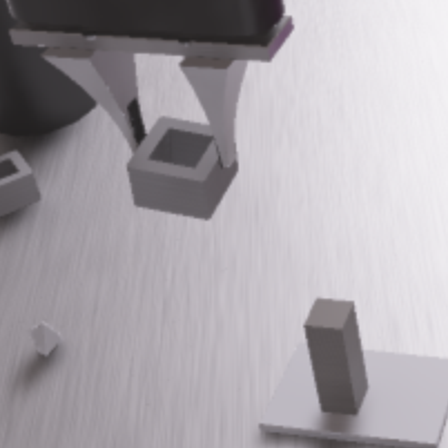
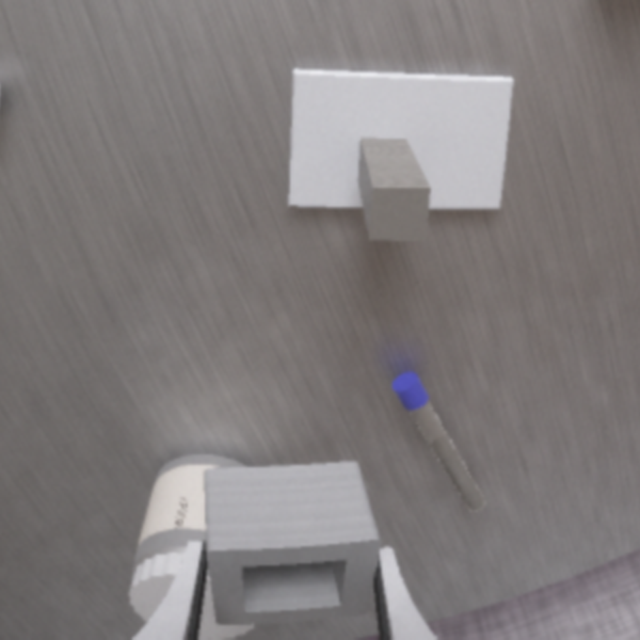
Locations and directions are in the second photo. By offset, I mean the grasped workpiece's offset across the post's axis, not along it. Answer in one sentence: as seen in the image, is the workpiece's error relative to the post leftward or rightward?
Its error is leftward.
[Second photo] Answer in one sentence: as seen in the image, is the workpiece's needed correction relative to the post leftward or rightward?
Its needed correction is rightward.
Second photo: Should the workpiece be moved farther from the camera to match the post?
No
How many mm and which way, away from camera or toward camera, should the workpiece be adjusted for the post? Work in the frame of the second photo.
26 mm toward the camera.
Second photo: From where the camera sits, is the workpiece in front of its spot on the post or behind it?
behind
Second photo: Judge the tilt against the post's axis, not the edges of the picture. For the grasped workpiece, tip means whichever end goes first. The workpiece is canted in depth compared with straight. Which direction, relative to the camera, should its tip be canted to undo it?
Away from the camera
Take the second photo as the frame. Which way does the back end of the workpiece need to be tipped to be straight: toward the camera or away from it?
The back end needs to be tipped toward the camera.
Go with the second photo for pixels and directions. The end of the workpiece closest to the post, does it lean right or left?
It leans left.
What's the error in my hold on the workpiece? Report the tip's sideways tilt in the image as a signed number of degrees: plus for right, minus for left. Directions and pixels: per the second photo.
-7°
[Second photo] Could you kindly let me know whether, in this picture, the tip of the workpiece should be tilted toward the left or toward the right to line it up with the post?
The tip should be tilted toward the right.
